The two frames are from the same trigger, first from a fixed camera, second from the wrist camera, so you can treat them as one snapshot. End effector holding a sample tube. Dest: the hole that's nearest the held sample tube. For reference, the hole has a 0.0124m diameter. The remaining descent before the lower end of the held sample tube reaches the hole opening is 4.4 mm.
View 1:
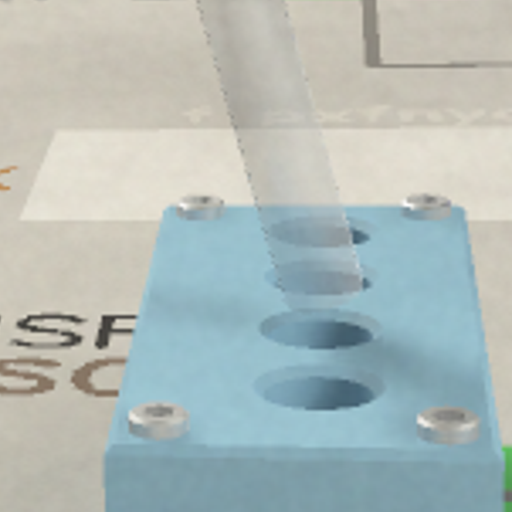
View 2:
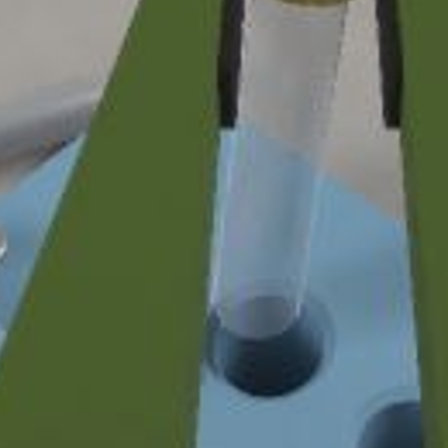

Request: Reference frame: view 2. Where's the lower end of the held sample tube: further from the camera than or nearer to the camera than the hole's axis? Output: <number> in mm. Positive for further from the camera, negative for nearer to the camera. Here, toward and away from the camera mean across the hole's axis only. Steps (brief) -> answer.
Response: View 2: lower end at (254, 308), hole at (269, 338)
View 1: lower end at (325, 297), hole at (320, 328)
Let g be the gap along the axis, d the offset away from view 2's camera, and s the offset to the right in view 2
s ≈ -1.5 mm
In view 2 it looks 2.9 mm out along the axis: 0.55 g + 0.83 d + 0.01 s = 2.9
In view 1 it looks 3.7 mm out along the axis: 0.94 g - 0.22 d + 0.24 s = 3.7
Solving: g = 4.5 mm, d = 0.6 mm
Final answer: 0.6
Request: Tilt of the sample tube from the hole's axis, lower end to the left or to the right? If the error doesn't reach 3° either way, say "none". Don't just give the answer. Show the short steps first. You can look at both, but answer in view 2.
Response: Lower end at (254, 308)
30 mm back along its center line: (289, 69)
If it were straight, that would be at (247, 113)
The difference has a component of 44.6 px to the right
At about 10.21 px/mm, that's 44.6 / 10.21 = 4.4 mm
Its tail end leans asin(4.4 / 30) = 8° that way, so its lower end points to the left
Final answer: Left
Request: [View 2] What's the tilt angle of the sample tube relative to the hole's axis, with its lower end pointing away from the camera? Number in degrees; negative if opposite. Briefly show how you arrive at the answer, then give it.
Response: Lower end at (254, 308)
30 mm back along its center line: (289, 69)
If it were straight, that would be at (247, 113)
The difference has a component of 49.4 px further from the camera
At about 7.56 px/mm, that's 49.4 / 7.56 = 6.5 mm
Its tail end leans asin(6.5 / 30) = 13° that way, so its lower end points nearer to the camera
Final answer: -13
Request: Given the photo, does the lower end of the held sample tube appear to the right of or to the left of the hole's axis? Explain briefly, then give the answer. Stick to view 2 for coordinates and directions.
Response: Lower end at (254, 308), hole at (269, 338)
Gap along the axis ≈ 4.4 mm
Pushed straight in, it lands at (255, 333)
Its miss has a component of 13.2 px to the left
Scale that way ≈ 9.07 px/mm
Offset = 13.2 / 9.07 = 1.5 mm
Final answer: Left
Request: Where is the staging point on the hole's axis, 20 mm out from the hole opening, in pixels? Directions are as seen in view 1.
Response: (321, 166)
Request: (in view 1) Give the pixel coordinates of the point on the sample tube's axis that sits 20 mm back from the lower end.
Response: (280, 140)
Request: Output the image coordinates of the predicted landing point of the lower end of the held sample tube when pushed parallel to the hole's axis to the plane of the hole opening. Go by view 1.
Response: (325, 332)
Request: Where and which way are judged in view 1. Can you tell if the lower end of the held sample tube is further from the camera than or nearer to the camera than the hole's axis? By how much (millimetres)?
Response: Nearer, 1.5 mm
